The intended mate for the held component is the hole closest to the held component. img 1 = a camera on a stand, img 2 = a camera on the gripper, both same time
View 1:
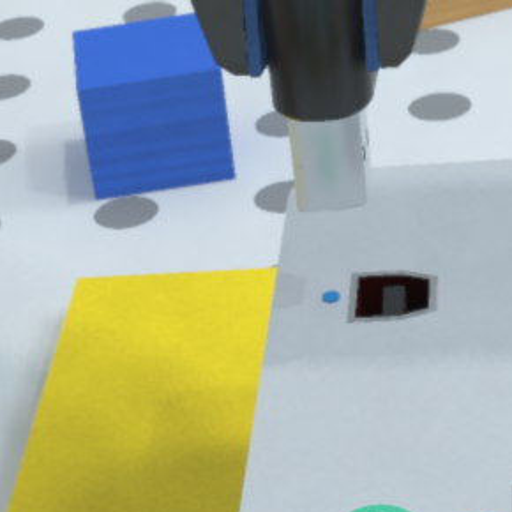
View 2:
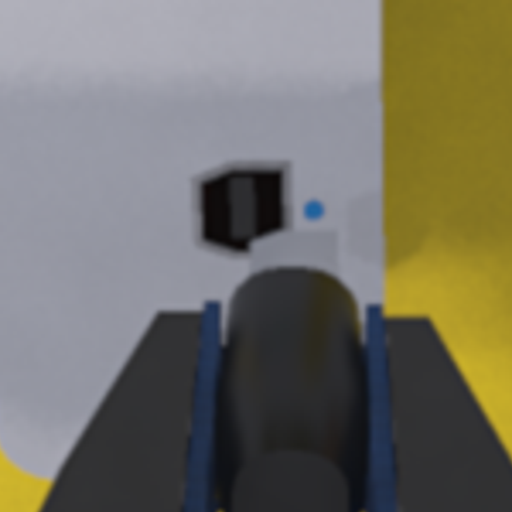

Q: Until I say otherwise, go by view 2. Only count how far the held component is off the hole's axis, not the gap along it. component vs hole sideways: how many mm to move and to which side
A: 5.0 mm, left
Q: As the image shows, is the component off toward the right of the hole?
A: Yes
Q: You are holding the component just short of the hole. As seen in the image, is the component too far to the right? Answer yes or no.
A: Yes
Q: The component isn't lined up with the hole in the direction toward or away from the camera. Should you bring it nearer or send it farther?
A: Farther
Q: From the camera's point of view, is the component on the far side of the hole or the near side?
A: The near side
